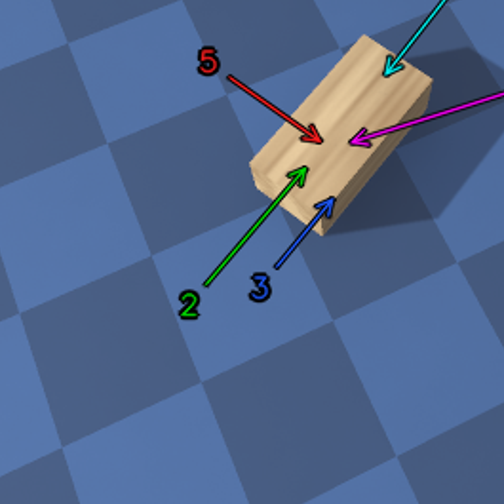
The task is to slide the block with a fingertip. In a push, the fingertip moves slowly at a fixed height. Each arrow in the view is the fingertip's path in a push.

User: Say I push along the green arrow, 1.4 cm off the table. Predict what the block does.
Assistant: It slides along with almost no turn.
